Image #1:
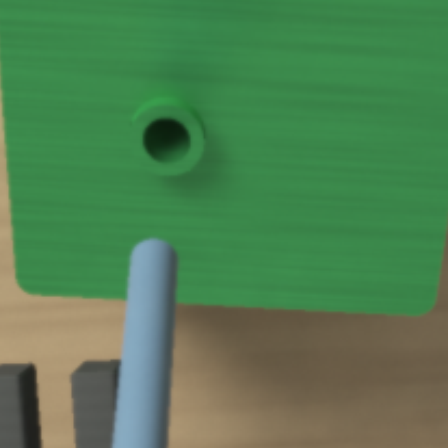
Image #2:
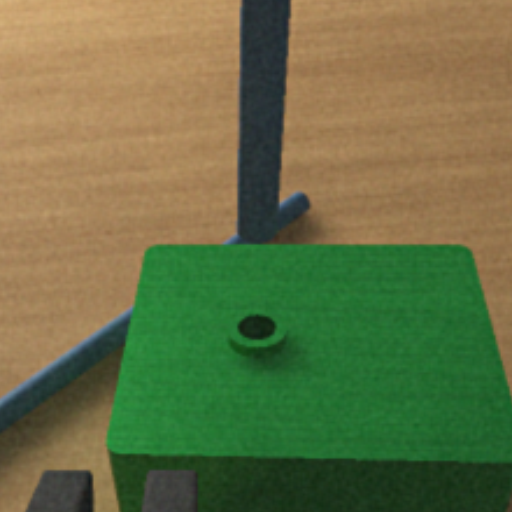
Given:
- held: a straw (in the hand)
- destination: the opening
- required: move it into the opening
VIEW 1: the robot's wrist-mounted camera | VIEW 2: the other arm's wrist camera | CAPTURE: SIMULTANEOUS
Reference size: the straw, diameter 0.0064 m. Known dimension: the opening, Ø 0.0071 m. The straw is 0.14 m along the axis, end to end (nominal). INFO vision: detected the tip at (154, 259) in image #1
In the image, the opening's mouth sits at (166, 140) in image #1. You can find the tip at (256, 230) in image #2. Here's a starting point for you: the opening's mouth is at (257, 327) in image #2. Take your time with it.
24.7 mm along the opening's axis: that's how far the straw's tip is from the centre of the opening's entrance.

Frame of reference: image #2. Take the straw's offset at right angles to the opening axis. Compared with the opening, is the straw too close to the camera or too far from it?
Too close
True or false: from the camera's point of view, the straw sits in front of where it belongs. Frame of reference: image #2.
True
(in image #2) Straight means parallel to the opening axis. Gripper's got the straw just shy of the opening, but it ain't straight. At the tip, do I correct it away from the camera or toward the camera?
Toward
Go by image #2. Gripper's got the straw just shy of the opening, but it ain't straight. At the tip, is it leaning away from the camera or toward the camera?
Away
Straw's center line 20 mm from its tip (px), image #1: (148, 349)
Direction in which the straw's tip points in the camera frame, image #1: [0.00, -0.72, 0.70]
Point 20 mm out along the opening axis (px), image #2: (256, 235)
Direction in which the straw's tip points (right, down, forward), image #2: [0.02, 0.68, 0.73]
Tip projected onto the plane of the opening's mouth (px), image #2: (257, 346)
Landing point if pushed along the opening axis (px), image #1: (168, 175)
